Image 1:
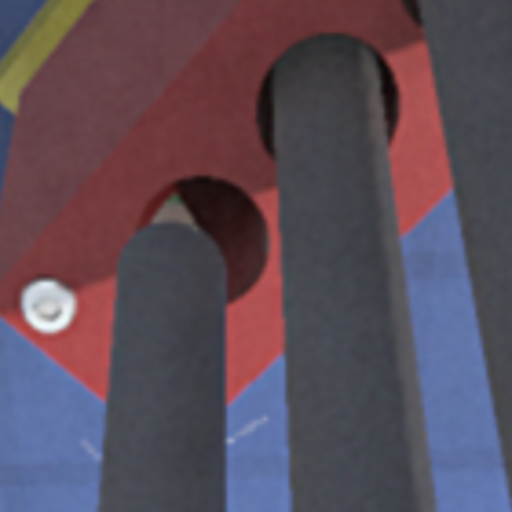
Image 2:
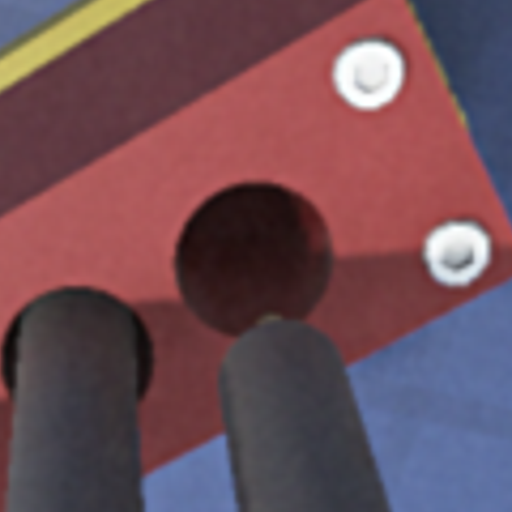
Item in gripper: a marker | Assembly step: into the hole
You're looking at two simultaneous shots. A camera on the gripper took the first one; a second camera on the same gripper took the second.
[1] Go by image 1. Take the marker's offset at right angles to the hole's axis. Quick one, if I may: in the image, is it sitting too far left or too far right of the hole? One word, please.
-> left

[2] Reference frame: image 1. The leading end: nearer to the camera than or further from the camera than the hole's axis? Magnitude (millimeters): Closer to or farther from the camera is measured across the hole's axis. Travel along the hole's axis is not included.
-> 4.8 mm nearer

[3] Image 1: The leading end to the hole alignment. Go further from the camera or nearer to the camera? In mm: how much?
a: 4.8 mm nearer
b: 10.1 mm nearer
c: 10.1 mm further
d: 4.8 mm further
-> d
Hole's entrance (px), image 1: [202, 245]
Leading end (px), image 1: [174, 201]
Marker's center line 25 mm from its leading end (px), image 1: [169, 320]
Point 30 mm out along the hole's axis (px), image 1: [200, 392]
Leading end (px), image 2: [267, 319]
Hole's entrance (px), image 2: [253, 261]
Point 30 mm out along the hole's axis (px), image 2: [281, 378]
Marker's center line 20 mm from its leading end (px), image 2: [285, 397]
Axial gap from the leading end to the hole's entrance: 0.1 mm
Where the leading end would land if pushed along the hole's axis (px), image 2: [266, 318]
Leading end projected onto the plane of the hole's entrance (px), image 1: [174, 200]
